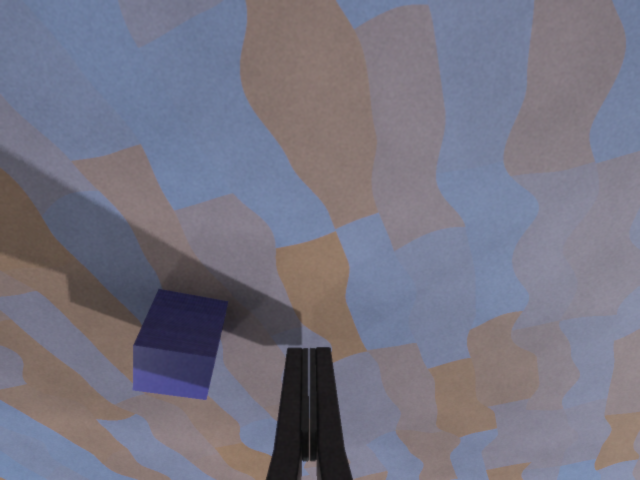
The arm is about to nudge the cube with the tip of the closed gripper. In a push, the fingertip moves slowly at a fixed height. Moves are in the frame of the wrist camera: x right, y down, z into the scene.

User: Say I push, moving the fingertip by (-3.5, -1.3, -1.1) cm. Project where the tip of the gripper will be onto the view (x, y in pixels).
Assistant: (185, 328)

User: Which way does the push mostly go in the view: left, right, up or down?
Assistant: left

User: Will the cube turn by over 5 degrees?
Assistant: Yes.
